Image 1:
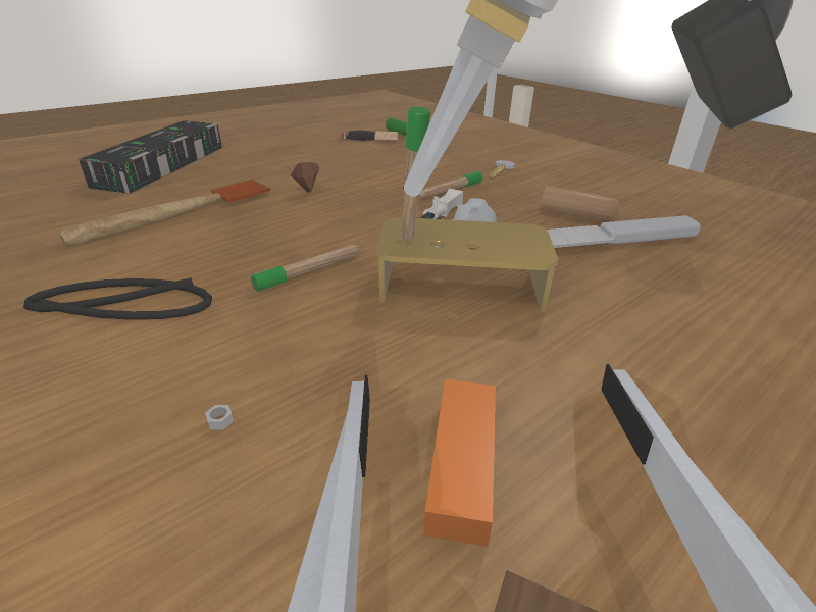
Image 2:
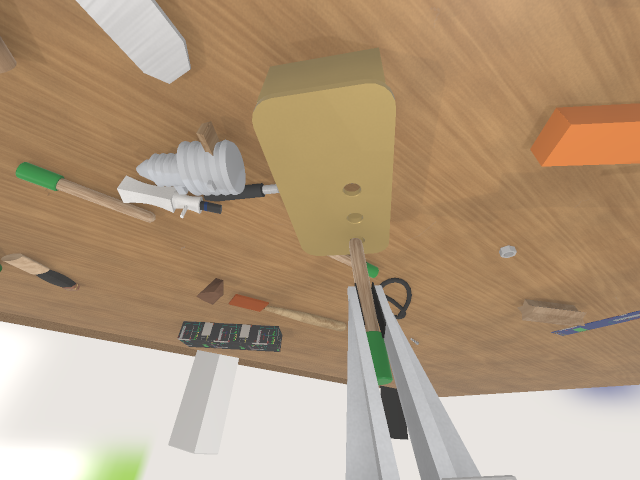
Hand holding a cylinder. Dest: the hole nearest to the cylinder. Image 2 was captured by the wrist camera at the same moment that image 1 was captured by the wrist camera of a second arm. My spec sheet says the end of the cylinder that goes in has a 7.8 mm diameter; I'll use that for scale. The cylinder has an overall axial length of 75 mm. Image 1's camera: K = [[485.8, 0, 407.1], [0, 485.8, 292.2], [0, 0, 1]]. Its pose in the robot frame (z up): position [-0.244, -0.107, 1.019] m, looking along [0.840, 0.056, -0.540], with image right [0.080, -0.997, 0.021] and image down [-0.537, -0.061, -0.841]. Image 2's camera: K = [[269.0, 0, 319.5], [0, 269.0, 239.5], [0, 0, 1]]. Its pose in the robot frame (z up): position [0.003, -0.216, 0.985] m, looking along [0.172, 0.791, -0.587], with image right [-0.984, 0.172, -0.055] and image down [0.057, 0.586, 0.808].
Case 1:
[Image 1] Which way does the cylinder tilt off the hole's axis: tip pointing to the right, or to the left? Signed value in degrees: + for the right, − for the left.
-3

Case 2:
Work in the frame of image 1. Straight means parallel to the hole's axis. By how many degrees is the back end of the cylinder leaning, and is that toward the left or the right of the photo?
3°, toward the right.

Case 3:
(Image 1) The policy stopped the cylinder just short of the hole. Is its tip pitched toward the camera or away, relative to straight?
Its tip is pitched away from the camera.

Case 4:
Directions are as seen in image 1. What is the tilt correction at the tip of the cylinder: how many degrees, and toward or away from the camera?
7° toward the camera

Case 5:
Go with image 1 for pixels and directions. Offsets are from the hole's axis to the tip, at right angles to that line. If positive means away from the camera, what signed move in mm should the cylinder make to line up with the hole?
-1 mm

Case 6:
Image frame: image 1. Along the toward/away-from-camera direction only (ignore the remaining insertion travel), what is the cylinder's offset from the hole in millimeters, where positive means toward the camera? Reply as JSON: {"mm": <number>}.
{"mm": -1}
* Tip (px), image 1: [407, 240]
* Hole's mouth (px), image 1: [403, 242]
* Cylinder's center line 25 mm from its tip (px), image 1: [410, 202]
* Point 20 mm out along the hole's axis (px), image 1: [403, 209]
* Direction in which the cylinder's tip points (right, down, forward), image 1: [-0.08, 0.77, 0.63]
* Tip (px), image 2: [354, 239]
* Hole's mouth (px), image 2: [357, 240]
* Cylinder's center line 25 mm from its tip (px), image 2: [361, 275]
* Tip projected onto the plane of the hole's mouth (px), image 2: [354, 238]
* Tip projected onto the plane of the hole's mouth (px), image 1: [407, 241]

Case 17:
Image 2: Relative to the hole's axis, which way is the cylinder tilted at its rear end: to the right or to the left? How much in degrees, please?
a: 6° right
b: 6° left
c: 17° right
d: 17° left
a

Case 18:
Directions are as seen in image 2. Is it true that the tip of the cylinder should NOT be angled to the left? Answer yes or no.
yes

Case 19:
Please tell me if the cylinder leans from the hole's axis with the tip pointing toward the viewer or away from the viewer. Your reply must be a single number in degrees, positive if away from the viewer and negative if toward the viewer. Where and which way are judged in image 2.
4

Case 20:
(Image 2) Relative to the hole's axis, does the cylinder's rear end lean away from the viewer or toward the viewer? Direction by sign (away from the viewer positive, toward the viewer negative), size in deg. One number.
-4
